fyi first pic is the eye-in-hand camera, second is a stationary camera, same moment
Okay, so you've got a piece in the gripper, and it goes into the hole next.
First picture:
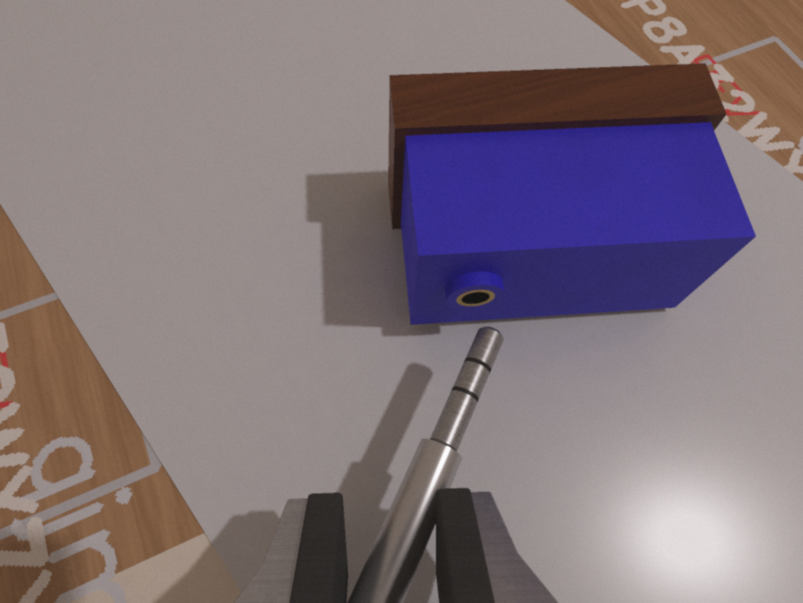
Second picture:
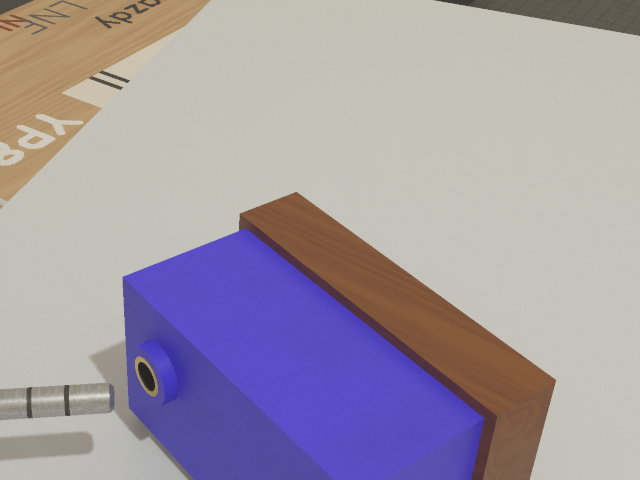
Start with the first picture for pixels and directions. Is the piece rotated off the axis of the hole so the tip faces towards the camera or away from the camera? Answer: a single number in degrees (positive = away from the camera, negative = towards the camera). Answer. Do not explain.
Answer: 8
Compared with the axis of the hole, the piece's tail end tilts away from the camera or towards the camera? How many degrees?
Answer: 8° towards
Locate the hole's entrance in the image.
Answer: (475, 298)
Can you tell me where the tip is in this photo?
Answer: (492, 331)
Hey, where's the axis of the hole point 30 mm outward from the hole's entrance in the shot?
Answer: (493, 420)
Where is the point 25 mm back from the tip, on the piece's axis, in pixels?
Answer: (450, 427)
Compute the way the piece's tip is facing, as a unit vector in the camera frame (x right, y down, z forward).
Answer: [0.43, -0.81, 0.40]
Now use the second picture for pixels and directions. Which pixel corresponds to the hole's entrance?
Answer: (146, 376)
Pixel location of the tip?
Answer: (114, 397)
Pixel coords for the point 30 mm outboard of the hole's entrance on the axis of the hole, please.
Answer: (17, 435)
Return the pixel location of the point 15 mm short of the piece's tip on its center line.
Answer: (40, 402)
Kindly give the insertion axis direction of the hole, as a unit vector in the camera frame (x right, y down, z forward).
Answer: [0.77, -0.32, 0.55]
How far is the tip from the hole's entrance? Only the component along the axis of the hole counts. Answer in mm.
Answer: 9.4 mm
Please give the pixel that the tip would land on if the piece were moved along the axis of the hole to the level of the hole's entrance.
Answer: (152, 379)
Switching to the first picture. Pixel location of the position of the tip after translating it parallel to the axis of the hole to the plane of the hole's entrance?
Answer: (486, 295)
